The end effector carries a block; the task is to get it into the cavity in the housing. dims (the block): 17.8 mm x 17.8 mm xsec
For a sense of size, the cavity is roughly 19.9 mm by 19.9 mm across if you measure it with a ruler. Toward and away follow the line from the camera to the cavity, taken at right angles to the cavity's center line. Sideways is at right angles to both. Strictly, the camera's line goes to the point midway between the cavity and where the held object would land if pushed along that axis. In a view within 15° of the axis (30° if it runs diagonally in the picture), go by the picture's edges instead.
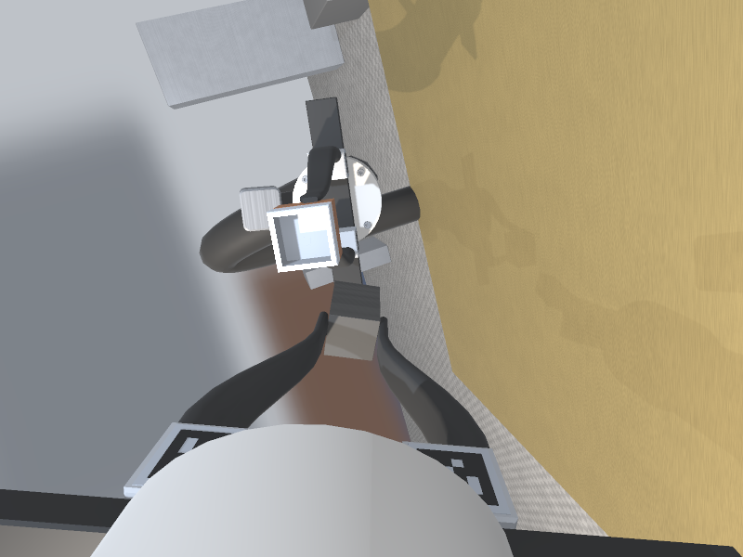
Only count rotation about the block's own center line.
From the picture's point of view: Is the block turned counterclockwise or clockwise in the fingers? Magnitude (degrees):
4.2° clockwise
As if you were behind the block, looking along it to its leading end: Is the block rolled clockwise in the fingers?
Yes
